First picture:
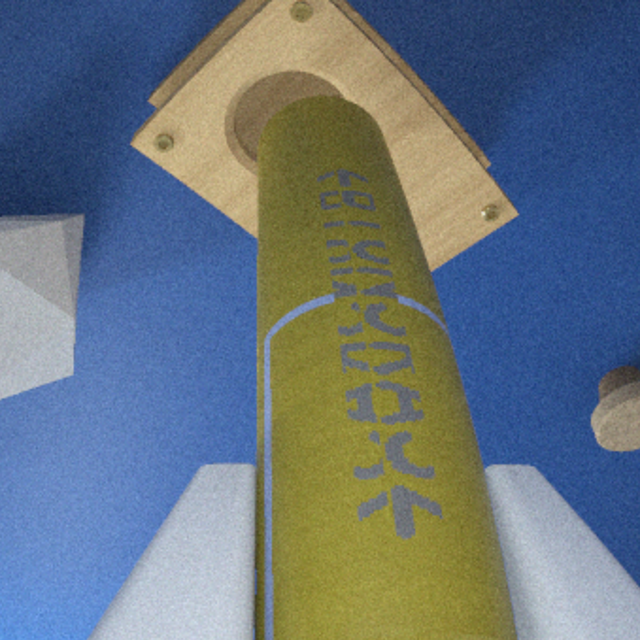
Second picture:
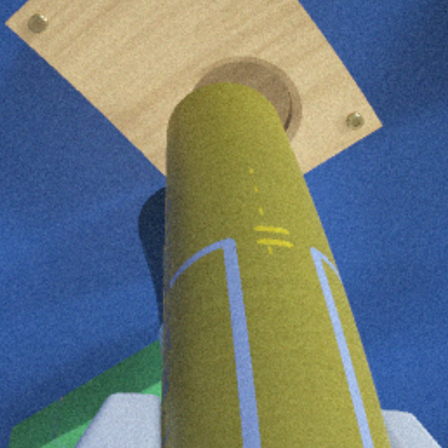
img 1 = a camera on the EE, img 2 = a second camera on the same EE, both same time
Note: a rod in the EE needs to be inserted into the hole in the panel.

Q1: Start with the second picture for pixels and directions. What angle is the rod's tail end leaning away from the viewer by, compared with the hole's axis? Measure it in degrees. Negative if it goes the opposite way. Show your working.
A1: If it were straight, the rod would be seen about 24° from end-on
It's seen about 24° from end-on
Its tail end leans 24 - 24 = 0°
So: 0
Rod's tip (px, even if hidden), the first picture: [321, 149]
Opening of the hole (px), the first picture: [293, 127]
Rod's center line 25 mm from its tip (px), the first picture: [332, 213]
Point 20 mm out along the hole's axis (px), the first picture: [296, 170]
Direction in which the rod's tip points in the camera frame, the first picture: [0.01, -0.81, 0.59]
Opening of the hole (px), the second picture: [241, 113]
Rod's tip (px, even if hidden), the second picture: [223, 132]
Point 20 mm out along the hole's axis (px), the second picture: [251, 147]
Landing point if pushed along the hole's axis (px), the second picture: [219, 113]
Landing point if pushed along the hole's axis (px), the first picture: [317, 125]
